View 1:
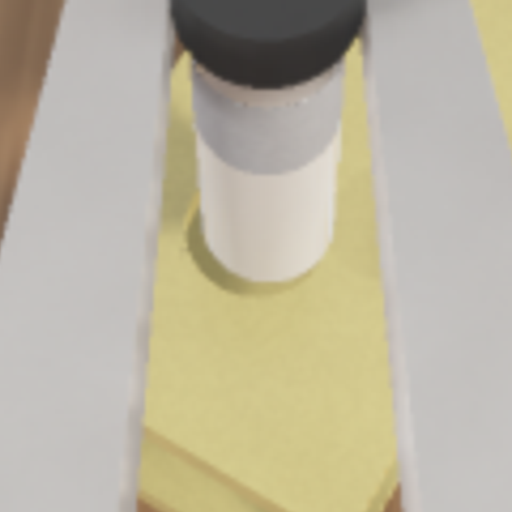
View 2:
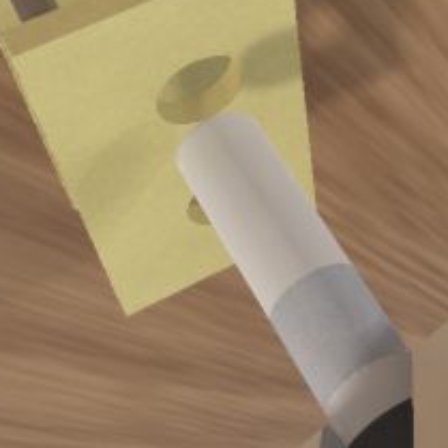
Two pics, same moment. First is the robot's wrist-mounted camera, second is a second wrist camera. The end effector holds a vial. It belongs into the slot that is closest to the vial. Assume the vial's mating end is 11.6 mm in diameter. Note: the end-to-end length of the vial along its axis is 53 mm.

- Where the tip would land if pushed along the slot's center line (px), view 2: [184, 87]
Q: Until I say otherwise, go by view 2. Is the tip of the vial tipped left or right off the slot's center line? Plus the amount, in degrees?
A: 2° left
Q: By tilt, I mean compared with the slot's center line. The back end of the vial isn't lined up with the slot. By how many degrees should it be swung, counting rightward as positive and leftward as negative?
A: -2°
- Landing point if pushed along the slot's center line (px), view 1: [264, 260]
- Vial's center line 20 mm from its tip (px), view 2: [288, 256]
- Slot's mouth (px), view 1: [255, 229]
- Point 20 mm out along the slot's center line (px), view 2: [267, 201]
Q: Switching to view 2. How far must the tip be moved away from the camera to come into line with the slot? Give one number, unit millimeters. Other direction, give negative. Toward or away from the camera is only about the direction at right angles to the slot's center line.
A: +2.6
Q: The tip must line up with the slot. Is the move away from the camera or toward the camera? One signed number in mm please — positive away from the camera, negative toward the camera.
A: +2.6
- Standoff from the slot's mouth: 9.7 mm
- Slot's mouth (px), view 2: [201, 90]
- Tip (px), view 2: [215, 140]
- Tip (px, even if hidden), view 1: [267, 222]
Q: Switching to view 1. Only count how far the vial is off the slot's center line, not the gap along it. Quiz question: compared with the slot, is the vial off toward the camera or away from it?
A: Toward it
